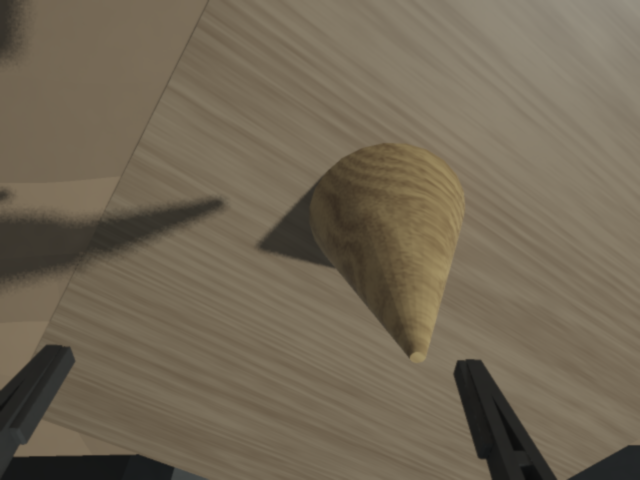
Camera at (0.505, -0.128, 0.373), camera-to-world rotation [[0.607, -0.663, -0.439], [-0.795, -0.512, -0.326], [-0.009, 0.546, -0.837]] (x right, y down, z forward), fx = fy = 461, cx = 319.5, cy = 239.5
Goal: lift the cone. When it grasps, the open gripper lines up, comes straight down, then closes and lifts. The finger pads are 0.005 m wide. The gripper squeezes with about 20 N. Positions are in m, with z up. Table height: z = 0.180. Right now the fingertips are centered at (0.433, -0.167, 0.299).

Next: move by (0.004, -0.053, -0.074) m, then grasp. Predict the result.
It's held firmly, and lifts cleanly.

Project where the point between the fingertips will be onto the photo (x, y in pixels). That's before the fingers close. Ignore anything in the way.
(401, 269)

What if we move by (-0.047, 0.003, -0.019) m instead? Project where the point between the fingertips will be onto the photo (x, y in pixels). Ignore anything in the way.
(179, 392)

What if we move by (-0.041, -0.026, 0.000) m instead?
(261, 476)
